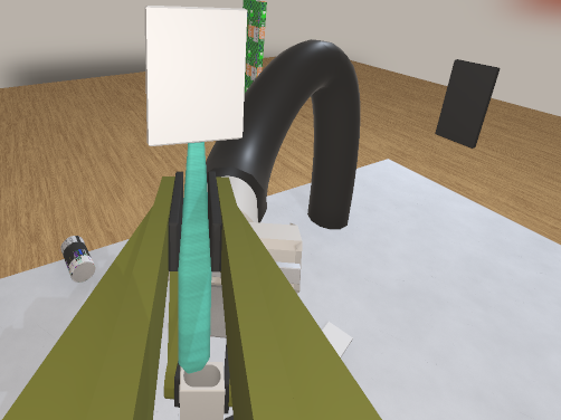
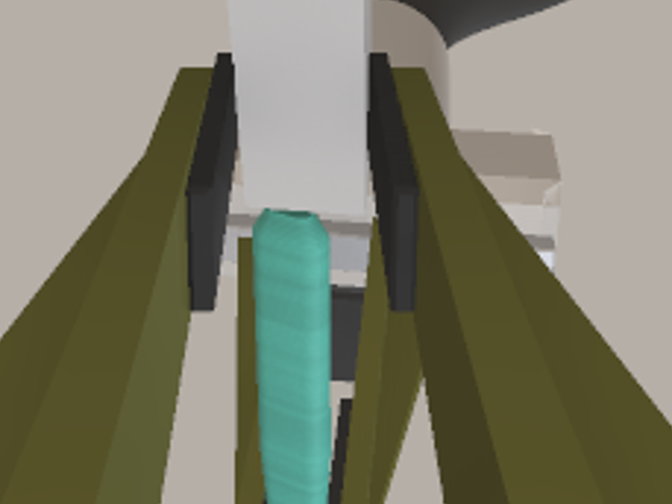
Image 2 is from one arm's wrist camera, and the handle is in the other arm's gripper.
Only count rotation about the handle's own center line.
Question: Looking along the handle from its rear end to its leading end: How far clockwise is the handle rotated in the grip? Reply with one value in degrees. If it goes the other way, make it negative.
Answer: -18

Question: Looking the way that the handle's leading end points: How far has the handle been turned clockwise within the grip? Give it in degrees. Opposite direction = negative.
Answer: -18

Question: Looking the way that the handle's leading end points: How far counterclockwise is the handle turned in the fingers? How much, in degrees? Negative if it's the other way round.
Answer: +18

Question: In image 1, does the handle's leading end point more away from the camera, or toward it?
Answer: Away
